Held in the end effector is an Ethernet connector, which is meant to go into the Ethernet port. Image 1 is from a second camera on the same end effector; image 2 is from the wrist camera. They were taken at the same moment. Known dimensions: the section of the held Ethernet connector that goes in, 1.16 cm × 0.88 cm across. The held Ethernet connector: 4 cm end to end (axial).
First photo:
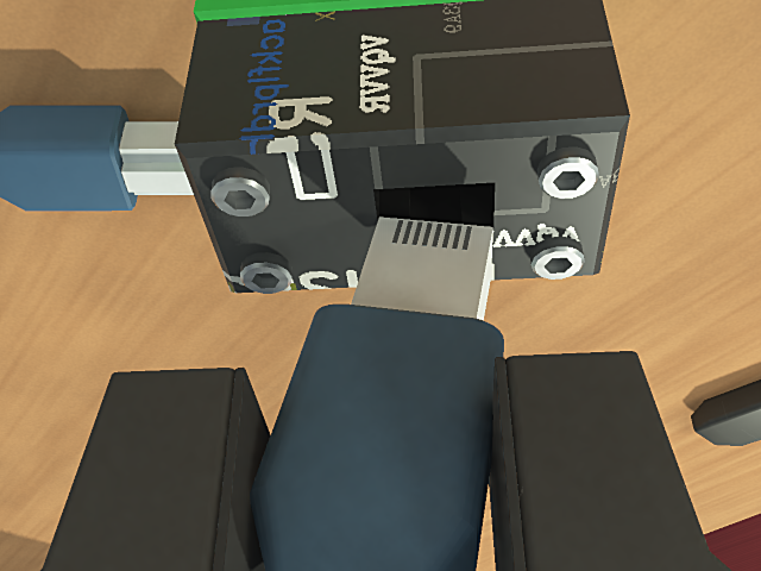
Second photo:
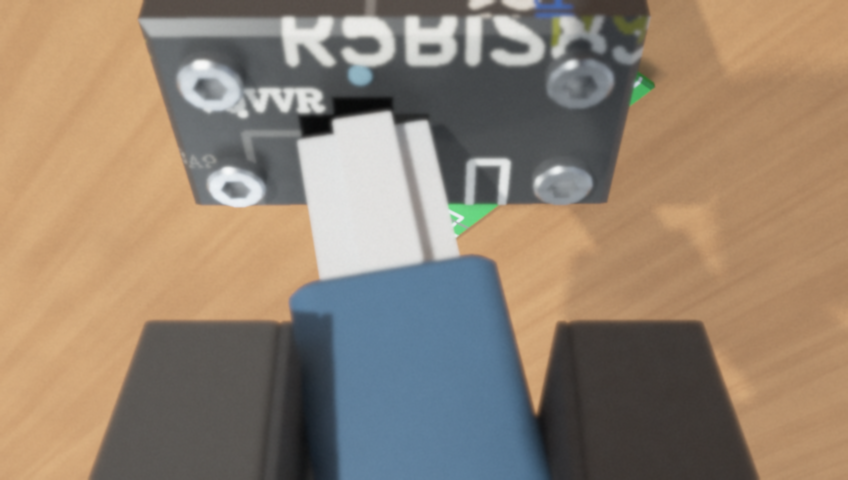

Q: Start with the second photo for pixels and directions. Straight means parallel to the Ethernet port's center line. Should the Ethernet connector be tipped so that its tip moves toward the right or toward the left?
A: Its tip should move toward the right.
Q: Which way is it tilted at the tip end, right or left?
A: left
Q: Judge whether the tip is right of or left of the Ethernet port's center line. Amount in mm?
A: 0.1 mm left
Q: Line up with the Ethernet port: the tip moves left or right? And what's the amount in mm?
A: 0.1 mm right
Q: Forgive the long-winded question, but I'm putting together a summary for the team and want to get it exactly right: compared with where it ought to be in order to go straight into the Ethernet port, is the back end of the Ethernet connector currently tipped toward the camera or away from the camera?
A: Away
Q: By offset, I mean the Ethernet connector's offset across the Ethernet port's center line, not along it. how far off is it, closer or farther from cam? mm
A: closer, 2.1 mm
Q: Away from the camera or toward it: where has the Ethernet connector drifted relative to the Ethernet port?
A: Toward it
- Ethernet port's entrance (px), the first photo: (435, 209)
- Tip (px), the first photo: (436, 244)
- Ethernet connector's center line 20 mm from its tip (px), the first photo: (399, 394)
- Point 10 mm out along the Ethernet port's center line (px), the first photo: (439, 287)
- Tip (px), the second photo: (363, 149)
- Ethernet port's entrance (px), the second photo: (365, 140)
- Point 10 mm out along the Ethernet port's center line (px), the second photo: (361, 222)
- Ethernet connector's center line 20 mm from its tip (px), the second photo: (404, 349)
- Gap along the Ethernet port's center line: 3.0 mm
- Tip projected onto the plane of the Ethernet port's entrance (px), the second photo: (365, 125)
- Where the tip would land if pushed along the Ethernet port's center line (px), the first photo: (435, 222)
